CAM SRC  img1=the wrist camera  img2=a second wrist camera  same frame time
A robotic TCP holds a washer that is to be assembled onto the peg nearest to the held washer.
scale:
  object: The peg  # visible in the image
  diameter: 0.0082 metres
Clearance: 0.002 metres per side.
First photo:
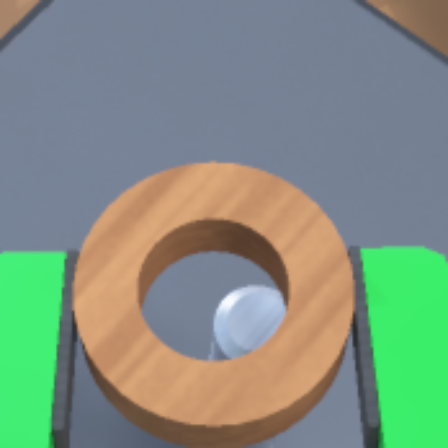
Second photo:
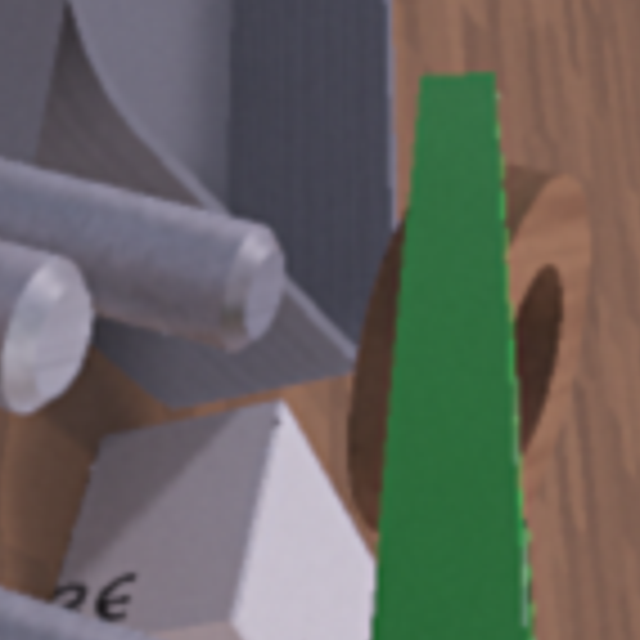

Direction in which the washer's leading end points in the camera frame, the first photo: [0.03, 0.47, 0.88]
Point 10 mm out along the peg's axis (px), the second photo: (414, 332)

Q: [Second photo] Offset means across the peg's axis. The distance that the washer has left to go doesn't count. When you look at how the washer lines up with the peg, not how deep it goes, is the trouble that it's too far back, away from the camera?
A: No

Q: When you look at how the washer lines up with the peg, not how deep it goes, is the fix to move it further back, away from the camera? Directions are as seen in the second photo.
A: Yes
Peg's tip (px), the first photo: (258, 322)
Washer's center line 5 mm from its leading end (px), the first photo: (213, 296)
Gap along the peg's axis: 12.4 mm
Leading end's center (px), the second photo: (421, 342)

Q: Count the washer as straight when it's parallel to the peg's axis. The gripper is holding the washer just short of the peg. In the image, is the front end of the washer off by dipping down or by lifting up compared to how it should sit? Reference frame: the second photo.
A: down

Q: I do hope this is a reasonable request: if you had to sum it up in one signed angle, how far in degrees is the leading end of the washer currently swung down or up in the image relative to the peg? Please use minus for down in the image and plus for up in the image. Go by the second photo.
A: -2°
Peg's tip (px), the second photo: (265, 293)
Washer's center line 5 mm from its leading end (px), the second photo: (502, 360)
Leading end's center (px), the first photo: (213, 318)
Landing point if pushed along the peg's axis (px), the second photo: (228, 291)
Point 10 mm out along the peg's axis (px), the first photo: (265, 280)
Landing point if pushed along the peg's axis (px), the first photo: (208, 368)

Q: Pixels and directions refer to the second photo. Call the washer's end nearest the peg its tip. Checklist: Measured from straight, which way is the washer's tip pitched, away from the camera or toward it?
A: The tip is pitched 2° away from the camera.

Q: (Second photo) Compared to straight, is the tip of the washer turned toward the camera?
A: No
